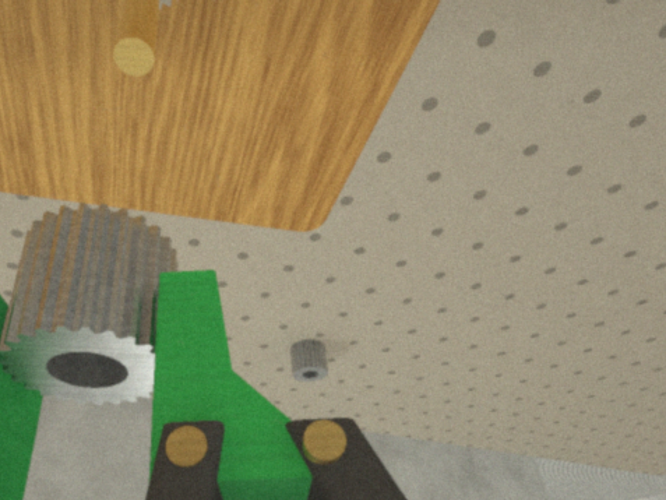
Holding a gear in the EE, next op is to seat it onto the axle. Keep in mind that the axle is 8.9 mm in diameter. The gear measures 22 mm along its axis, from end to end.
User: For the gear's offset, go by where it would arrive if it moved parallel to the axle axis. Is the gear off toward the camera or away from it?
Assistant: away
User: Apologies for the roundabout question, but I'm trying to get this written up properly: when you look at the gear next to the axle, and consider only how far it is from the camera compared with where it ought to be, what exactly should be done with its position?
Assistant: Move it closer to the camera
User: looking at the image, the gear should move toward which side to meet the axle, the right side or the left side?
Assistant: the right side
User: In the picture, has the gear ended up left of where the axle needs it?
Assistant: Yes
